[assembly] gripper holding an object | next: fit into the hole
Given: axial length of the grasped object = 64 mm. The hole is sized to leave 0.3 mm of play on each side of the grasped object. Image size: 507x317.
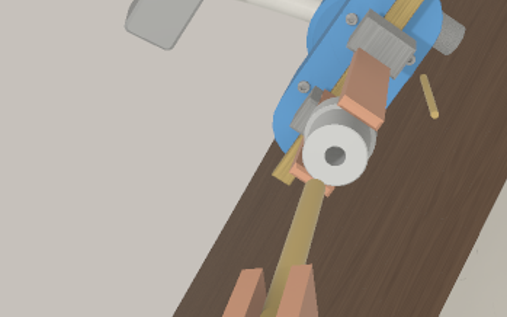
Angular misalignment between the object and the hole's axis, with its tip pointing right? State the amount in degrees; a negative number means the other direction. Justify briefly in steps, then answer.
Tip at (314, 188)
50 mm back along its center line: (286, 283)
If it were straight, that would be at (286, 283)
The difference has a component of 0.0 px left
At about 4.97 px/mm, that's 0.0 / 4.97 = 0.0 mm
Its back end leans asin(0.0 / 50) = 0° that way
Answer: 0
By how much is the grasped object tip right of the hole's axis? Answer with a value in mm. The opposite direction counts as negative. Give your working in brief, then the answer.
Tip at (314, 188), hole at (335, 156)
Gap along the axis ≈ 22.5 mm
Pushed straight in, it lands at (324, 158)
Its miss has a component of 10.0 px left
Scale that way ≈ 3.49 px/mm
Offset = 10.0 / 3.49 = 2.9 mm
Answer: -2.9
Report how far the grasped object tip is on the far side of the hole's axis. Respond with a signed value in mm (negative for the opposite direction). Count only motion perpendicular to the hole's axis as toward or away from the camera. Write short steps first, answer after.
Tip at (314, 188), hole at (335, 156)
Gap along the axis ≈ 22.5 mm
Pushed straight in, it lands at (324, 158)
Its miss has a component of 5.2 px farther from the camera
Scale that way ≈ 3.25 px/mm
Offset = 5.2 / 3.25 = 1.6 mm
Answer: +1.6
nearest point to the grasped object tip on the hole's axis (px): (327, 185)
